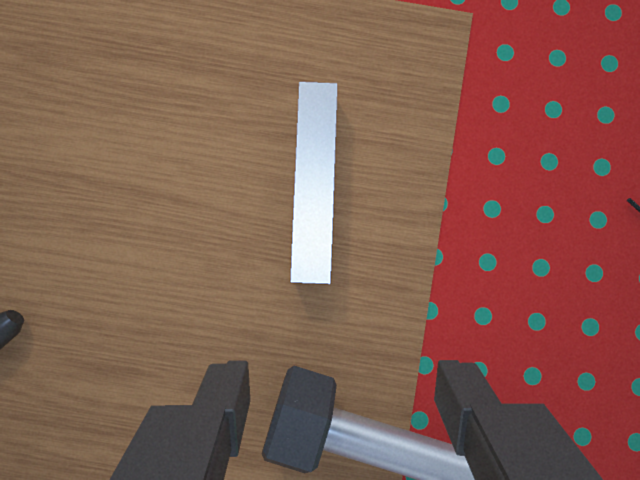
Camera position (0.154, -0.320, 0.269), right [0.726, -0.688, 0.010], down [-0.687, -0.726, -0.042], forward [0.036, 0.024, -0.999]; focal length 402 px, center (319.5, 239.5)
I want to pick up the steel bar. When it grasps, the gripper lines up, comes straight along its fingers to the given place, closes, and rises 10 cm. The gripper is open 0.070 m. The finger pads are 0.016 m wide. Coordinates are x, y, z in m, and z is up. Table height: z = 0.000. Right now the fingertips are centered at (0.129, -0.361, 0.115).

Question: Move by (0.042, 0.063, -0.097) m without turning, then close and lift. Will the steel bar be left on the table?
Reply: No.

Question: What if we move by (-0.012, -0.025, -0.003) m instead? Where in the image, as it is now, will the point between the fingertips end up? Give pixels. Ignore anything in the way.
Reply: (364, 448)

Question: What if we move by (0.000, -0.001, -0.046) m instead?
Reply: (337, 353)

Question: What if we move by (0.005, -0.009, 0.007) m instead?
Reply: (371, 396)

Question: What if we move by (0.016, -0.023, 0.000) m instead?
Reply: (416, 396)
